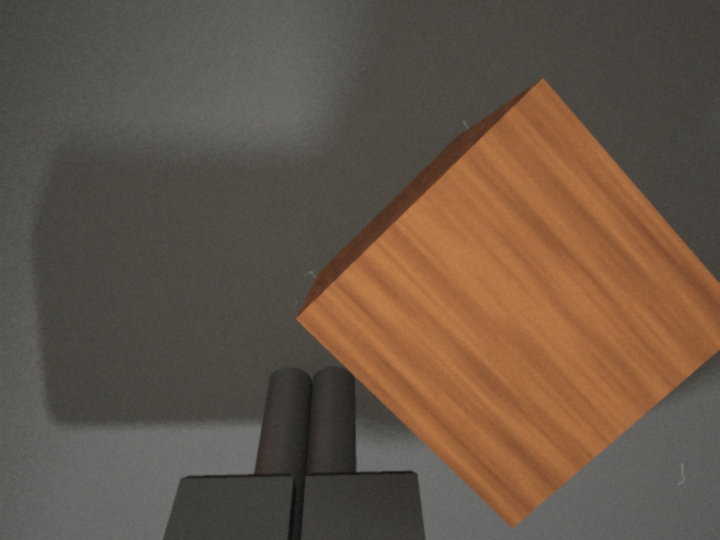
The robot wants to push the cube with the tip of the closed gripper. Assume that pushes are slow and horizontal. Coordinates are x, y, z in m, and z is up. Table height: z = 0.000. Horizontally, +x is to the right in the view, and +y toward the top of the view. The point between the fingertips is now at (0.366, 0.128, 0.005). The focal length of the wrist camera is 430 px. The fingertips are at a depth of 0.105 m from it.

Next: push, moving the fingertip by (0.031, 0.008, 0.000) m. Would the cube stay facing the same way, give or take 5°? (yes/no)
no

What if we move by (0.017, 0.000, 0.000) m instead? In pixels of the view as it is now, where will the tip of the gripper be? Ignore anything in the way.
(384, 382)

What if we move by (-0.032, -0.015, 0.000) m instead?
(185, 442)

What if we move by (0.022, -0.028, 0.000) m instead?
(402, 487)
